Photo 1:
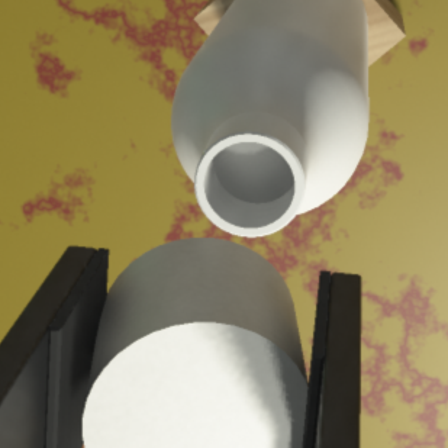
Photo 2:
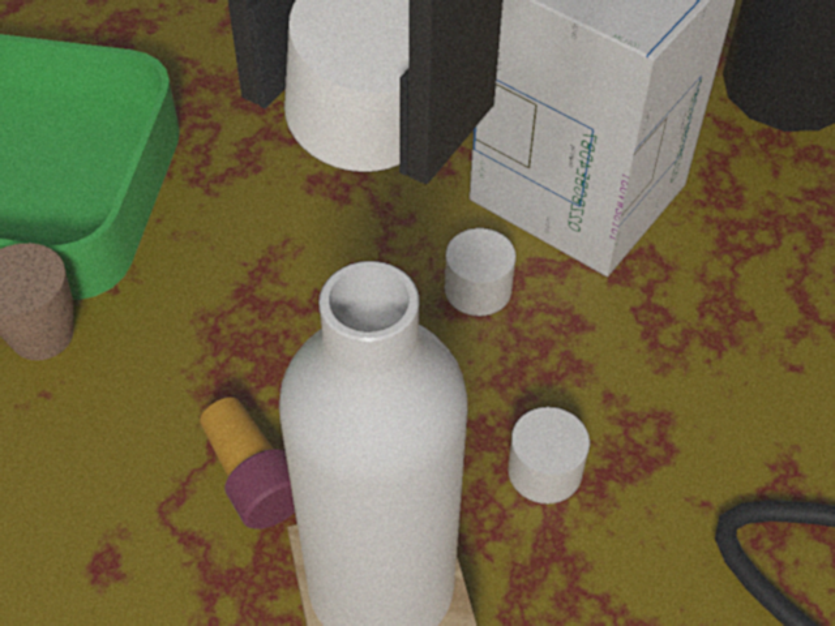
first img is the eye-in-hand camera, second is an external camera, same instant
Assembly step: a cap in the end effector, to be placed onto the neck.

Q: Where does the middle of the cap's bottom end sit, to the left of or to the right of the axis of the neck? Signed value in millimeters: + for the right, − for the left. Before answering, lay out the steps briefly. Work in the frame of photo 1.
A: Leading end at x=198, y=324, neck at x=249, y=185
Gap along the axis ≈ 46.3 mm
Pushed straight on, it lands at x=245, y=182
Its miss has a component of 4.6 px to the left
Scale that way ≈ 6.29 px/mm
Offset = 4.6 / 6.29 = 0.7 mm
Final answer: -0.7

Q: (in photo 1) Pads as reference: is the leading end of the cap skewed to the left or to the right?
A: Left

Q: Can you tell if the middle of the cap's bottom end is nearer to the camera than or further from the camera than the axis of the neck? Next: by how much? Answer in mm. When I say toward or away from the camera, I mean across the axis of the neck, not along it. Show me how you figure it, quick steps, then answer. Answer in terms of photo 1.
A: Photo 1: leading end at x=198, y=324, neck at x=249, y=185
Photo 2: leading end at x=359, y=111, neck at x=369, y=299
Let g be the gap along the axis, d the offset away from photo 1's camera, and s the offset to the right in photo 1
s ≈ -0.7 mm
In photo 1 it looks 16.7 mm out along the axis: 0.37 g + 0.93 d + 0.01 s = 16.7
In photo 2 it looks 28.3 mm out along the axis: 0.6 g - 0.54 d - 0.6 s = 28.3
Solving: g = 46.1 mm, d = -0.4 mm
Final answer: 0.4 mm nearer
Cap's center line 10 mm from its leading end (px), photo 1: x=199, y=375
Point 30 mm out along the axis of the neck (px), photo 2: x=364, y=187
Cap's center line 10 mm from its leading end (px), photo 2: x=365, y=67
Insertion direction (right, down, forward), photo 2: [0.00, 0.59, 0.81]
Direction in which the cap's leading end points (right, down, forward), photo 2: [-0.13, 0.48, 0.87]
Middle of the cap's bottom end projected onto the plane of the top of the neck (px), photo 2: x=367, y=295
